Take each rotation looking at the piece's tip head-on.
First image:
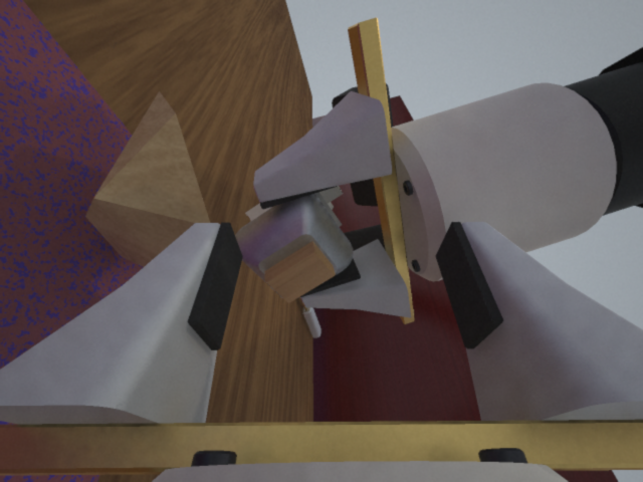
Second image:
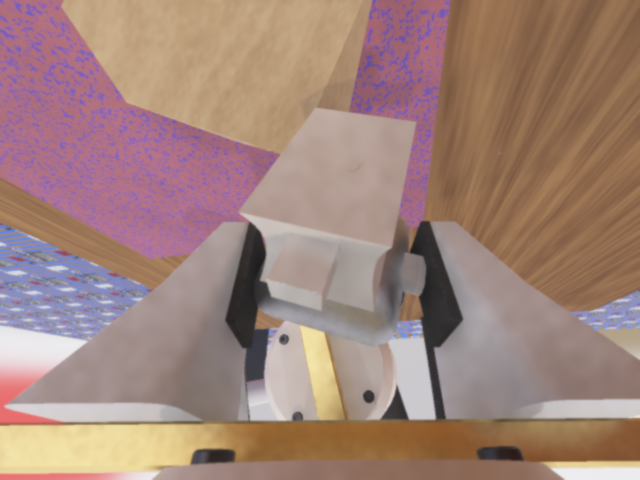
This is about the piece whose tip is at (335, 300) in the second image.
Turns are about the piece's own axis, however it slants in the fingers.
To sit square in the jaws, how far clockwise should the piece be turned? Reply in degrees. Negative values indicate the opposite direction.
17

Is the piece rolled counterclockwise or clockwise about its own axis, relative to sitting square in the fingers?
Counterclockwise

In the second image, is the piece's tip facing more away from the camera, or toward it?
Away
